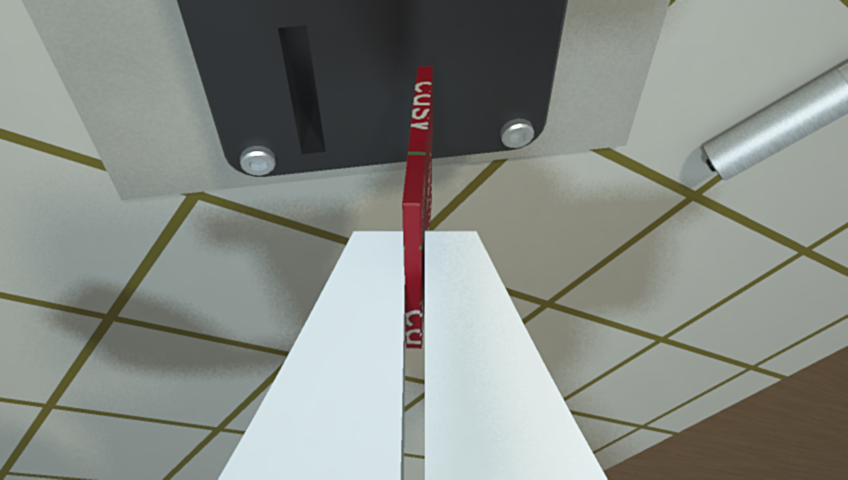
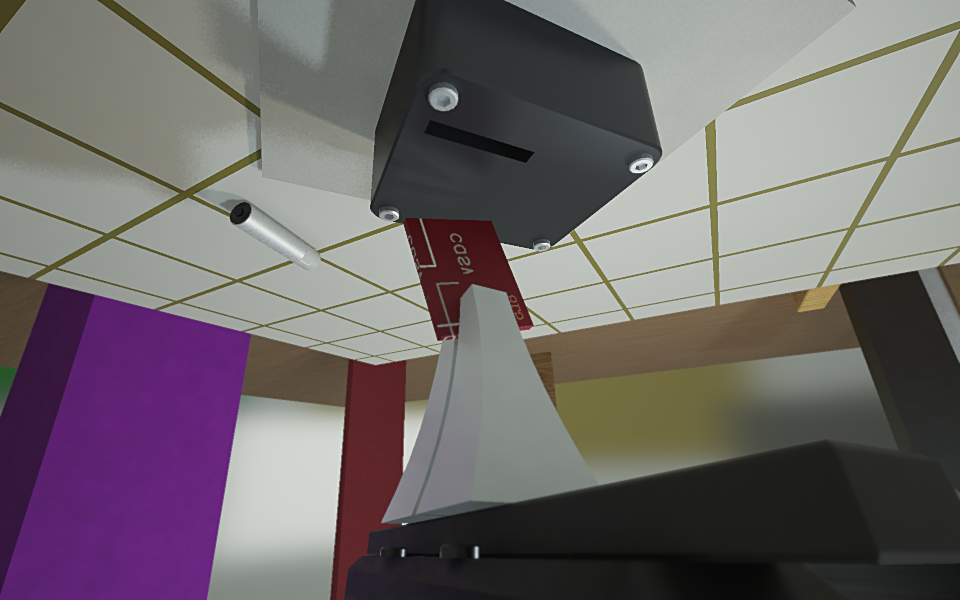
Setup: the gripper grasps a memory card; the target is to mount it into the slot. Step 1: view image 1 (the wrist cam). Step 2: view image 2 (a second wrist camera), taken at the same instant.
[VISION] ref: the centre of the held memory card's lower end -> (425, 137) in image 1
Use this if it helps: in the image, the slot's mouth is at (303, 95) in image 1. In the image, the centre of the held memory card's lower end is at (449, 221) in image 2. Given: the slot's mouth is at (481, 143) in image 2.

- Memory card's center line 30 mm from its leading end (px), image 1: (413, 271)
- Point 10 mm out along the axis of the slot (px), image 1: (307, 140)
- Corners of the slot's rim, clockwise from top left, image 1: (277, 27), (306, 25), (325, 151), (301, 154)
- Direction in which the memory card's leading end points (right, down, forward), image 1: [0.05, -0.65, 0.76]
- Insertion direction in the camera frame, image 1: [-0.15, -0.79, 0.60]
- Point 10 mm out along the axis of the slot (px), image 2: (483, 179)
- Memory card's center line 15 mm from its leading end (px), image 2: (466, 270)
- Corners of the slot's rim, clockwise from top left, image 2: (430, 119), (534, 152), (525, 163), (424, 133)
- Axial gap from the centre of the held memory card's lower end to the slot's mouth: 1.08 cm
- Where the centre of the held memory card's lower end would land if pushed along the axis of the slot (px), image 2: (448, 186)
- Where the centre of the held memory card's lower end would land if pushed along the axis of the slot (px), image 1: (415, 90)

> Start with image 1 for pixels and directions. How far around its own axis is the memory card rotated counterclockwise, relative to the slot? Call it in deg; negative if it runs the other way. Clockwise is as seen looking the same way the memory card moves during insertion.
-0.5

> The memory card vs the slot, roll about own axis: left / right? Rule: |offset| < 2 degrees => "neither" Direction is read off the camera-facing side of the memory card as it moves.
neither

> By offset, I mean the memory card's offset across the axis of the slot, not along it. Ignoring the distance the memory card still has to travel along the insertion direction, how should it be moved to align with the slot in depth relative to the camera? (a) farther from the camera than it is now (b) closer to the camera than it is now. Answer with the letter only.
b

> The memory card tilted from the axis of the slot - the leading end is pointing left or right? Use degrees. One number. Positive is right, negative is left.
+10.5

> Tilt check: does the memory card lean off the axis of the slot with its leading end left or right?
Right

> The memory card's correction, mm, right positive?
-17.7 mm

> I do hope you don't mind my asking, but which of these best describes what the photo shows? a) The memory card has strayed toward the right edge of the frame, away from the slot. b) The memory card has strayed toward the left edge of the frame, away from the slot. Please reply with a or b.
a

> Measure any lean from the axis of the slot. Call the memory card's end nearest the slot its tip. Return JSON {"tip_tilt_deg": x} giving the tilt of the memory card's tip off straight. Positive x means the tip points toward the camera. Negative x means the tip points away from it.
{"tip_tilt_deg": -12.7}

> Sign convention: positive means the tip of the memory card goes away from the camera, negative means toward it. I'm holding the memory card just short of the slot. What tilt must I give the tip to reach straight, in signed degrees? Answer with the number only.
-12.7
